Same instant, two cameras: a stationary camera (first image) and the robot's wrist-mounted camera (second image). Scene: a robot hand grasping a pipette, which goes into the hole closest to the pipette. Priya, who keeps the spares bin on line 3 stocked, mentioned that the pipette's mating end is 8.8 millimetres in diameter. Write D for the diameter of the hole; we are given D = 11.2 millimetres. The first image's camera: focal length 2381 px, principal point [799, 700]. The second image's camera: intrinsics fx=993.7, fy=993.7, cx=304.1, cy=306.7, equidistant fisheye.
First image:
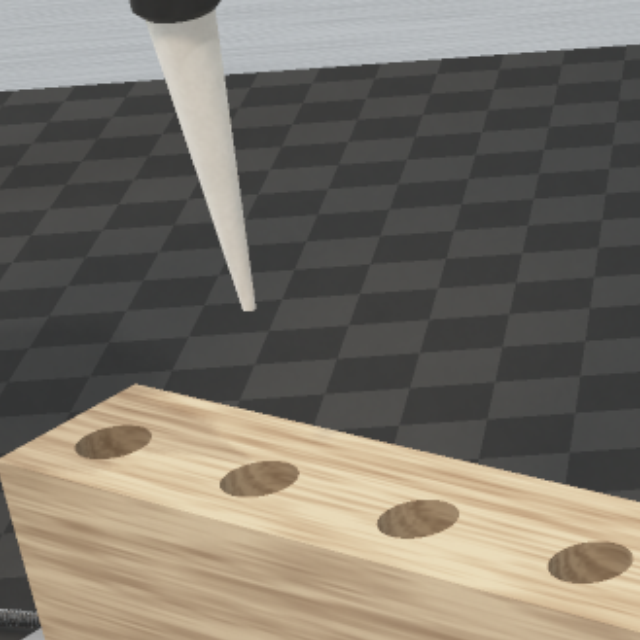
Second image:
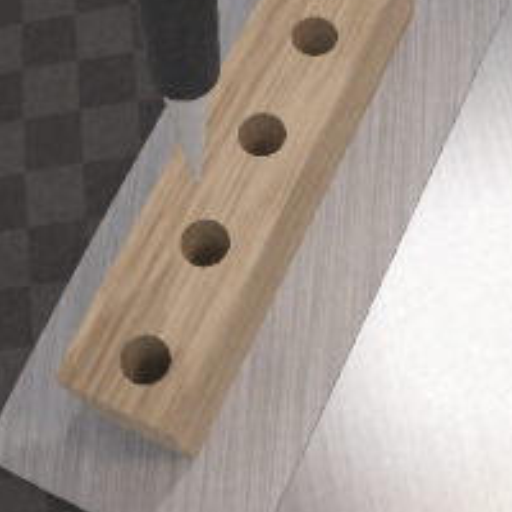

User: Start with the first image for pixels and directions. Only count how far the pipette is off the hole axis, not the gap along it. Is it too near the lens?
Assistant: Yes

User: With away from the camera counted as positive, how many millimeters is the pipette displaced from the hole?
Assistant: -2.4 mm

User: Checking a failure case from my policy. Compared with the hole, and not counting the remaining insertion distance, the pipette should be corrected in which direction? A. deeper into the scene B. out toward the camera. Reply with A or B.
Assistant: A

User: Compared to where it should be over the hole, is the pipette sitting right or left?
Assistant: right

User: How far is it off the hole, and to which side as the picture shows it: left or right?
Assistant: 3.4 mm to the right

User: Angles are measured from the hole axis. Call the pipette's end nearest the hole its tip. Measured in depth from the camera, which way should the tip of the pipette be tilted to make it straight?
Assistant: Toward the camera

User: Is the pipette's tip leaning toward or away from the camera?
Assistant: It's leaning away from the camera.

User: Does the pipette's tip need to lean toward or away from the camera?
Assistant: It needs to lean toward the camera.
